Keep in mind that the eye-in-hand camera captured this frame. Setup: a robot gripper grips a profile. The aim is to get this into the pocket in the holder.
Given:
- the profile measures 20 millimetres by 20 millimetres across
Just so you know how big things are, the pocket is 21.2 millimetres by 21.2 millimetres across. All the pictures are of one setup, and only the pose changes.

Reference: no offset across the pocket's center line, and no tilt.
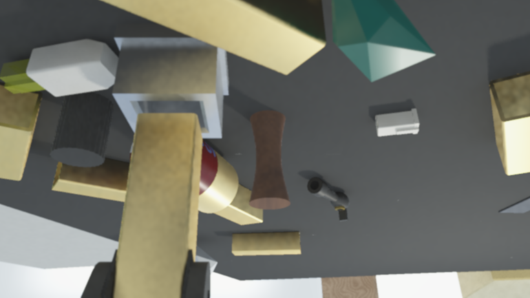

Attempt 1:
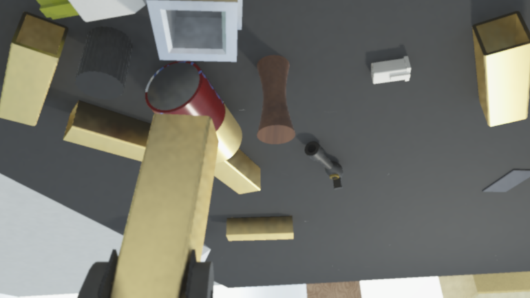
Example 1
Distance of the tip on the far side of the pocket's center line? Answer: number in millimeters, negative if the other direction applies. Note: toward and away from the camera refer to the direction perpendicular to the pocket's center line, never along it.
+4.8
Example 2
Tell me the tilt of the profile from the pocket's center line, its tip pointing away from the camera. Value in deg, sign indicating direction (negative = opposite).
-3.6
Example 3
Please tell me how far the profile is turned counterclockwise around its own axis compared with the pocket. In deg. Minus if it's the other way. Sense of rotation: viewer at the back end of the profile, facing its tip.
+7.0
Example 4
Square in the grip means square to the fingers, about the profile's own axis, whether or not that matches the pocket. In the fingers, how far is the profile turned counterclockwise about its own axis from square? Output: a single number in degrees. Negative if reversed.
+4.9

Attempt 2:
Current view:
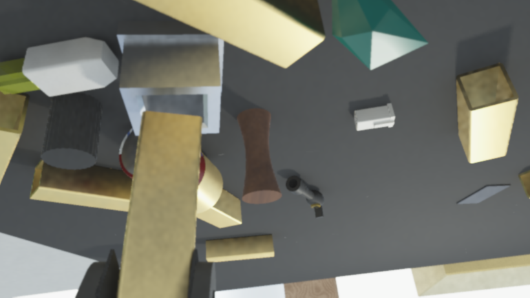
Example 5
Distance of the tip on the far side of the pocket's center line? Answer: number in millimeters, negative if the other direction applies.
-2.3
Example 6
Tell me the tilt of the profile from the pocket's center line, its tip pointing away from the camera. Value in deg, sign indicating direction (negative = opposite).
-2.4
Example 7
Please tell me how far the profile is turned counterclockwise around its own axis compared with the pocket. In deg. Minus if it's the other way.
-7.6
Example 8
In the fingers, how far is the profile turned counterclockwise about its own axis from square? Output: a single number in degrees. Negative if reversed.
-12.6

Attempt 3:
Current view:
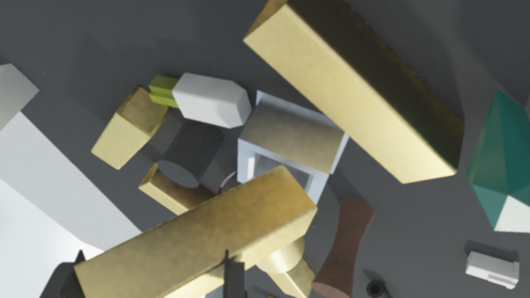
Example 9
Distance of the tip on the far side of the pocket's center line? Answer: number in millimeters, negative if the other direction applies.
-4.3
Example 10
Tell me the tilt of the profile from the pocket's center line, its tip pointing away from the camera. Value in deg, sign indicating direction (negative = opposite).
+7.8
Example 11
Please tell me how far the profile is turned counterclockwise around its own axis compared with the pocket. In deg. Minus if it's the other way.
+0.4
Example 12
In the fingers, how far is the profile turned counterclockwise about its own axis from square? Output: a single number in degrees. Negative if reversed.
-13.5

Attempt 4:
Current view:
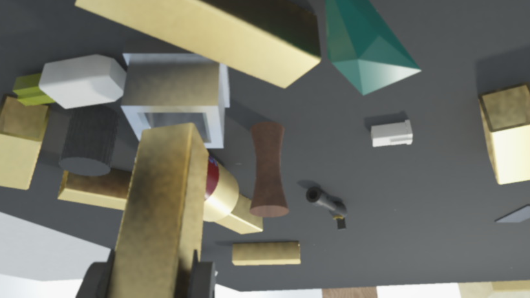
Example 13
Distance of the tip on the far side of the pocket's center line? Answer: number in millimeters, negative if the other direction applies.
+2.2
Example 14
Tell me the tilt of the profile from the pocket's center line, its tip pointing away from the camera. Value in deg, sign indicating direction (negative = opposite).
+11.8
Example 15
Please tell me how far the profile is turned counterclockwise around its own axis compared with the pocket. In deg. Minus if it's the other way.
+12.0
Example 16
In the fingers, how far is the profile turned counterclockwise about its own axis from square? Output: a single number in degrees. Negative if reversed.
+12.0

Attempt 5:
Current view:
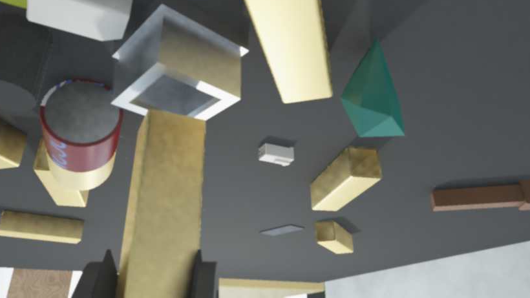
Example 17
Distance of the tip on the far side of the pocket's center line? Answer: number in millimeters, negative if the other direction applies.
+2.9
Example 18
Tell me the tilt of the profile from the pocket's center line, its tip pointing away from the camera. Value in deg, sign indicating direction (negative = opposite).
-0.1
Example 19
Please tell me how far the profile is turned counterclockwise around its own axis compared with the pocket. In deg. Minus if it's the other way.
+17.6
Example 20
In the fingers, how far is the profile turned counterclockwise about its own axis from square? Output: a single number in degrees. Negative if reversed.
-23.7

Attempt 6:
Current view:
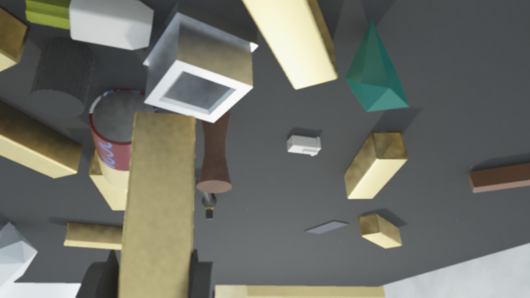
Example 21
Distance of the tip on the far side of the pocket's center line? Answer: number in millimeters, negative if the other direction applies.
-12.6
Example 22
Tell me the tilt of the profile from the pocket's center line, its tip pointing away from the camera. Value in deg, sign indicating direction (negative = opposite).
-1.7
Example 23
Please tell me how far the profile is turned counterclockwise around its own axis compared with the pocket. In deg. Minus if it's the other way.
+20.5
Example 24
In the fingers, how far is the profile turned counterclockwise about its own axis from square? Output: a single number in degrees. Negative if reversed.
-12.5

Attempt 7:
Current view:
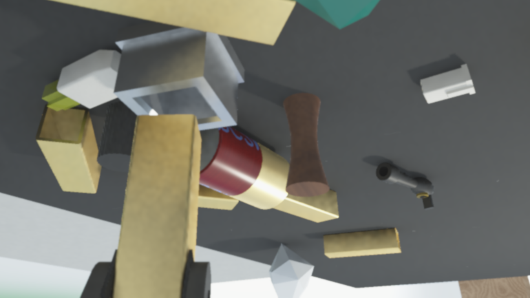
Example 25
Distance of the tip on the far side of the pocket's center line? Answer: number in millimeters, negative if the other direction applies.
+1.3
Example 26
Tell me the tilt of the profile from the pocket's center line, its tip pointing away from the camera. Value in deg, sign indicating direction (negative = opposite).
+0.6
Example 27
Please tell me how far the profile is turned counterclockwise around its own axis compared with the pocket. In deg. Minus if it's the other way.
-17.4
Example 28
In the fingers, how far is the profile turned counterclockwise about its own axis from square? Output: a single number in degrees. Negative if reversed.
0.0
